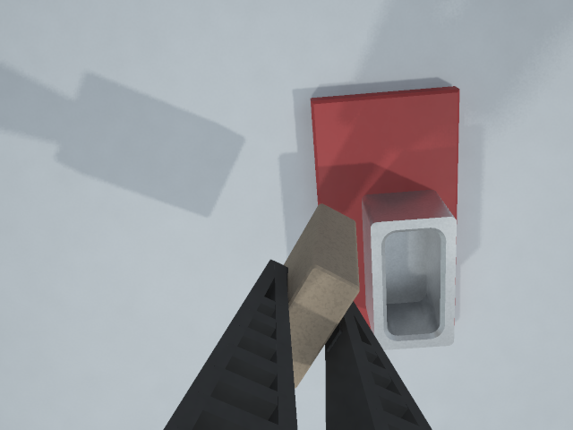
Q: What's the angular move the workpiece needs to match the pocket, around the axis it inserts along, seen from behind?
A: 32 degrees counterclockwise
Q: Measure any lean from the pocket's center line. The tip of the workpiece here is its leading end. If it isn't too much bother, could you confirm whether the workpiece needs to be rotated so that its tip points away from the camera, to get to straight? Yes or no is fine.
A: No
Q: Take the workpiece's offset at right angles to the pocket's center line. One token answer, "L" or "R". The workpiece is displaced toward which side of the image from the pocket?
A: L
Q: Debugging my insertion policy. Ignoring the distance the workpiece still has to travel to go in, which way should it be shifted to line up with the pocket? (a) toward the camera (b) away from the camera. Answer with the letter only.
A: b
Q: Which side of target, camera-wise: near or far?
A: Near.
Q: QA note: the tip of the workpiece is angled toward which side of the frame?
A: Right
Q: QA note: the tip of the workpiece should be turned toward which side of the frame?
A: Left
